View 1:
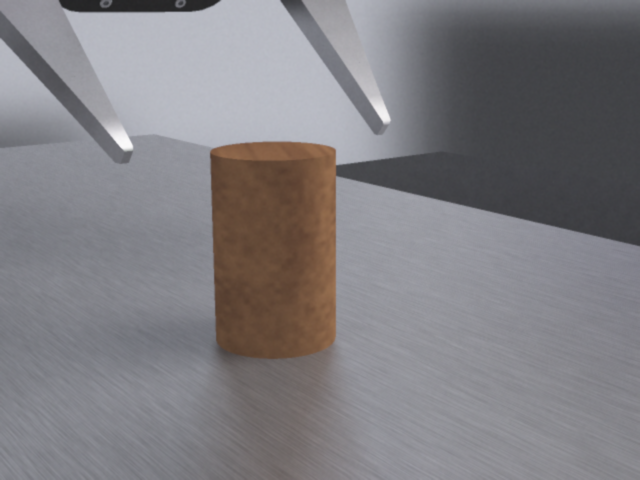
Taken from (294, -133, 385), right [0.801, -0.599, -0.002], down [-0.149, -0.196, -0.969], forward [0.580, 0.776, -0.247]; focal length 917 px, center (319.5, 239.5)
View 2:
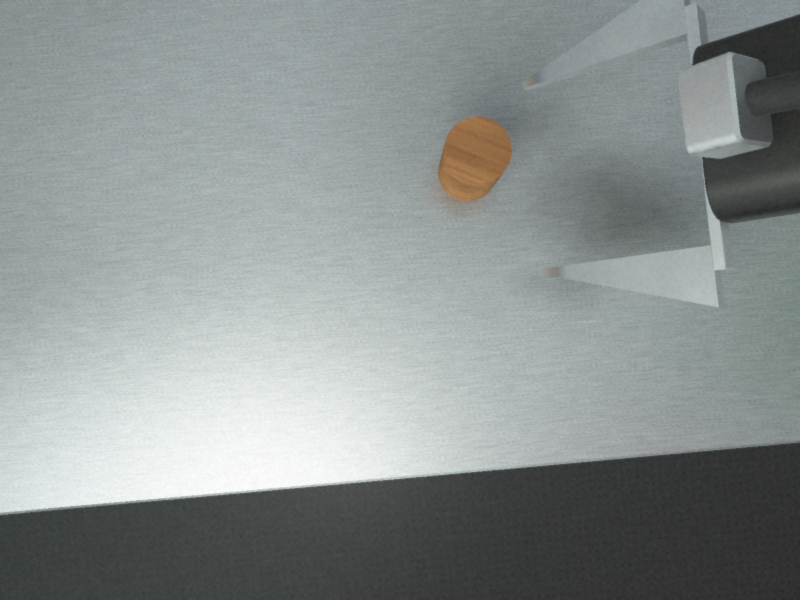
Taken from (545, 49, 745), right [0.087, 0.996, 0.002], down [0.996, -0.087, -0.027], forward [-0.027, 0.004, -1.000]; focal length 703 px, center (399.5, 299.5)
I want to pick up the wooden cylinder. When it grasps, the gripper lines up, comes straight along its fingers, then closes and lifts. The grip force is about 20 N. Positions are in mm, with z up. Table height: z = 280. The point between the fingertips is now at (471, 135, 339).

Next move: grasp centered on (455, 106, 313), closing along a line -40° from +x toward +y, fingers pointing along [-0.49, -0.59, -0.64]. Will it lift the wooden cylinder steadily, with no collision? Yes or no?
Yes
